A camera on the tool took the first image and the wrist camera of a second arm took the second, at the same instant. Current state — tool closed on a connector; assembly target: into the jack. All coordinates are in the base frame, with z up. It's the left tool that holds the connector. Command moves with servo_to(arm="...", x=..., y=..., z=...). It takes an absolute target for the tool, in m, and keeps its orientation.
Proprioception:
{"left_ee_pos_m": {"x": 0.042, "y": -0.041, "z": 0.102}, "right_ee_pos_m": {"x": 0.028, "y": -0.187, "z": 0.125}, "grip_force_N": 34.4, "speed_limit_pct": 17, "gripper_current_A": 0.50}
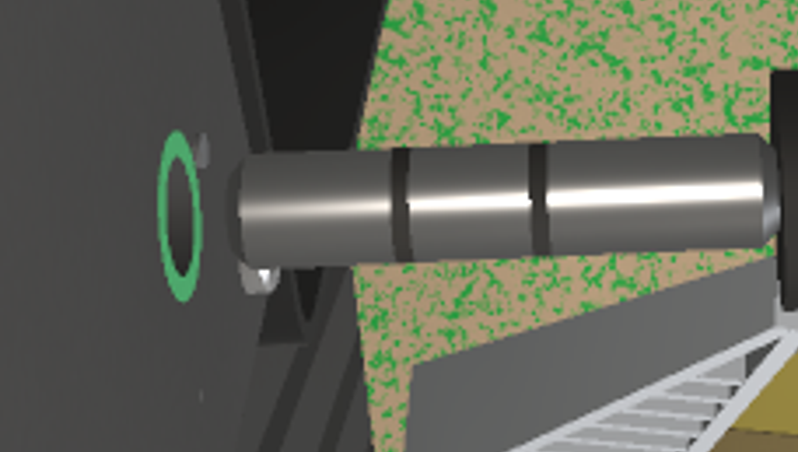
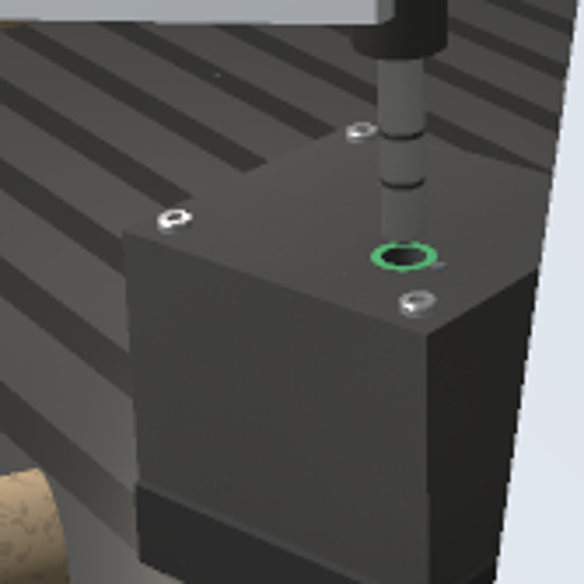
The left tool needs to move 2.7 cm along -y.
servo_to(arm="left", x=0.042, y=-0.068, z=0.102)

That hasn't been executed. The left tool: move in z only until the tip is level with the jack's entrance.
servo_to(arm="left", x=0.042, y=-0.041, z=0.099)

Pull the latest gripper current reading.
0.50 A
